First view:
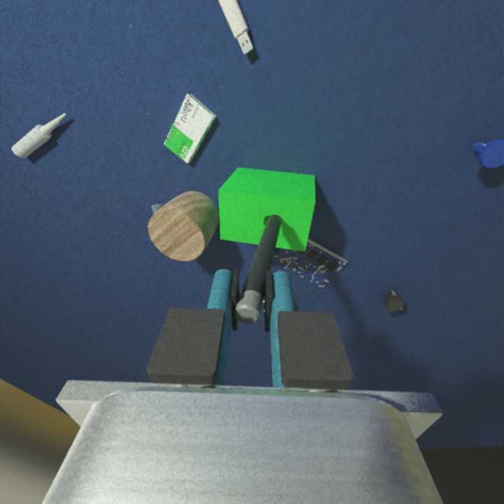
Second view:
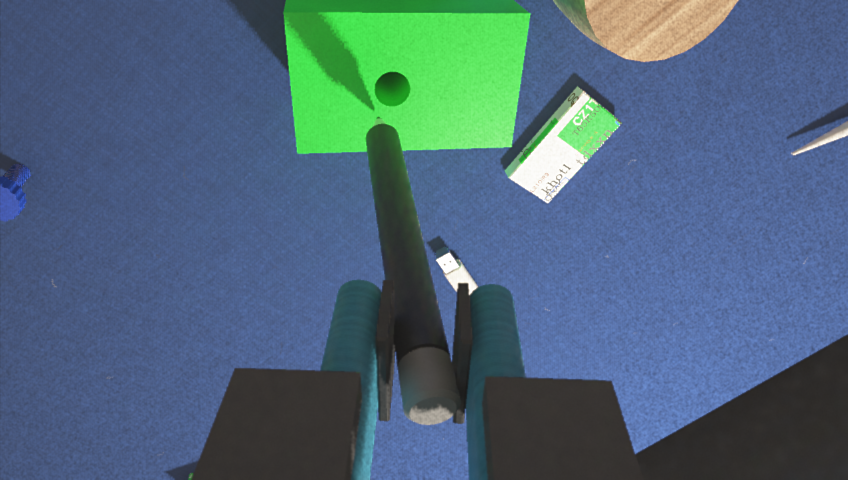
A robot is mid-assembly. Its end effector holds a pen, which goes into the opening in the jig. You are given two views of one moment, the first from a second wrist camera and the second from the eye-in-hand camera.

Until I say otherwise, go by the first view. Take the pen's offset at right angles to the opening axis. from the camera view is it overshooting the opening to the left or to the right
to the right

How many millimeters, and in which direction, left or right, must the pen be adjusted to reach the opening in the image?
3.4 mm, left

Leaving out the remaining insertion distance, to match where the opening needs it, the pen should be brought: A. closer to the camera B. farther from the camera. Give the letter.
B

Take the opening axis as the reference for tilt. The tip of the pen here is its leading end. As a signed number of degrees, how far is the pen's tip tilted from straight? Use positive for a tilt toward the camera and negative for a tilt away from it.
-4°

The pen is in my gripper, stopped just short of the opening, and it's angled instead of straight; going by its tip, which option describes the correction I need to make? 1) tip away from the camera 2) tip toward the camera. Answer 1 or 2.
2
